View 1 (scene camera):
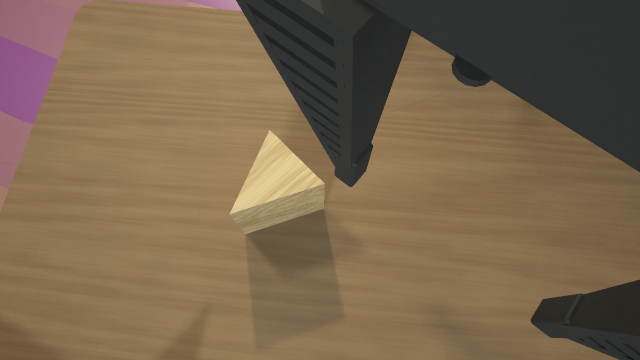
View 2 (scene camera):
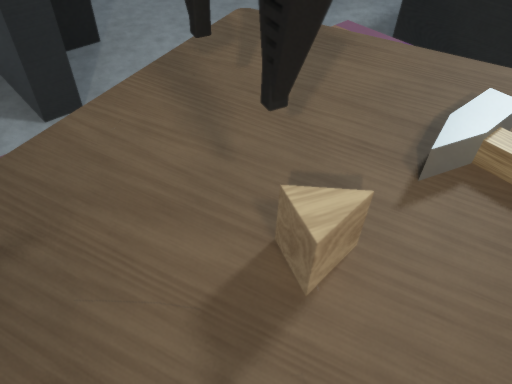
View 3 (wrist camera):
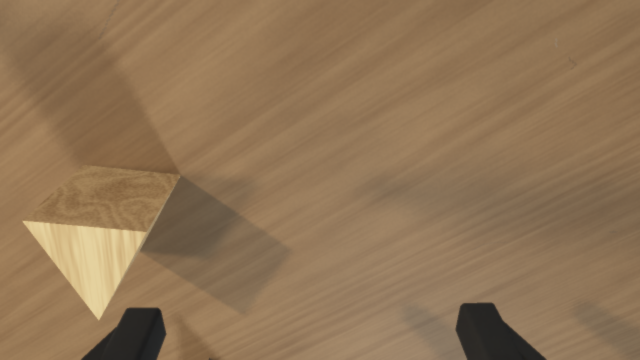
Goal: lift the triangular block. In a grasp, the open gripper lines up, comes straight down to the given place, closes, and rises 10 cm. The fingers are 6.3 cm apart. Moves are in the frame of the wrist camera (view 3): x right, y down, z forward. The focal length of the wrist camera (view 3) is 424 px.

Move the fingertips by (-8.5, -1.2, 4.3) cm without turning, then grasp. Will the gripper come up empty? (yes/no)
yes

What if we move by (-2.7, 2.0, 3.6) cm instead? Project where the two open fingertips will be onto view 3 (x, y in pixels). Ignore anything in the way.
(120, 346) and (330, 343)

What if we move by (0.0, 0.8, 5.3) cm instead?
(221, 292) and (406, 289)

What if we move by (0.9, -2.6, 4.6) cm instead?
(244, 192) and (438, 191)

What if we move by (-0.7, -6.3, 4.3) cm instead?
(193, 75) and (393, 75)

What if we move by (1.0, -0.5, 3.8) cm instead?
(244, 262) and (449, 260)

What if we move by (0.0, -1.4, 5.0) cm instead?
(219, 228) and (408, 226)

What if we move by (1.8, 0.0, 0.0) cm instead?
(250, 321) and (541, 317)
